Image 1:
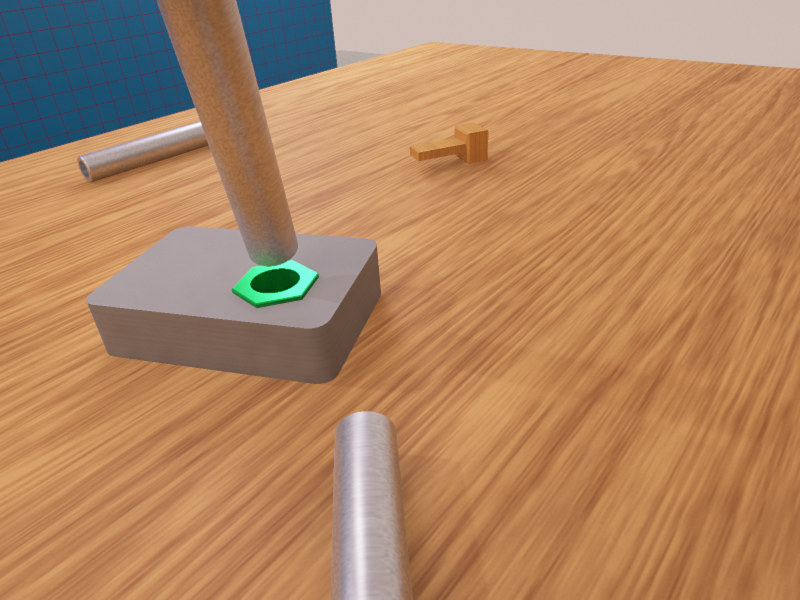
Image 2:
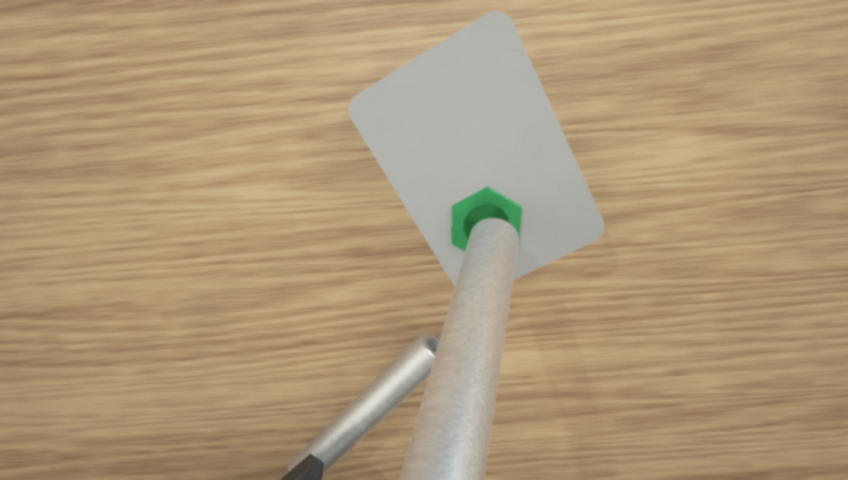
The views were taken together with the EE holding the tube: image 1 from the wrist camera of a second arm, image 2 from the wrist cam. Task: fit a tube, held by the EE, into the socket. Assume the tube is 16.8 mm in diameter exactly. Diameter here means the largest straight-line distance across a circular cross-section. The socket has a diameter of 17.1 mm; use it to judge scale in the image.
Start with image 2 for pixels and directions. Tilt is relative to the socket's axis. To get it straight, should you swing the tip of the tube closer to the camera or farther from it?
farther
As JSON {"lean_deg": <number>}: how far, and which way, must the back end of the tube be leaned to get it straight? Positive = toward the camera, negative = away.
{"lean_deg": 10}
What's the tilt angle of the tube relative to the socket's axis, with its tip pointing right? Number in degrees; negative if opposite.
17
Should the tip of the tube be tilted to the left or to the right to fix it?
The tip should be tilted to the left.
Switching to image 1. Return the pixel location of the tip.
[273, 247]
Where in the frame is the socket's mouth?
[275, 280]
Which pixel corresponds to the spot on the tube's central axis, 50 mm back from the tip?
[233, 119]
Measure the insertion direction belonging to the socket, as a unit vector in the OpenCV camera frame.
[0.06, 0.84, 0.54]
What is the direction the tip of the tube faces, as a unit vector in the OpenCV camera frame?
[0.04, 0.61, 0.79]
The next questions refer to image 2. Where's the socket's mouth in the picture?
[486, 226]
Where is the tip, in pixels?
[494, 238]
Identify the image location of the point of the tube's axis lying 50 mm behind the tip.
[470, 349]
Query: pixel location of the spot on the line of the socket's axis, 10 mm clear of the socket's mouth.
[489, 236]
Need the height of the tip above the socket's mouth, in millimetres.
12 mm
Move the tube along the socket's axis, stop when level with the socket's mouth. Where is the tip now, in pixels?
[490, 226]
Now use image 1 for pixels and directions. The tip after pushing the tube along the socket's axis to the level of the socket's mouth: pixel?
[279, 278]
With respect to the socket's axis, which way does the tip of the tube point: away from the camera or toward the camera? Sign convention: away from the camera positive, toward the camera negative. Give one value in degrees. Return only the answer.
19
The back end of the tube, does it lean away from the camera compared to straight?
No
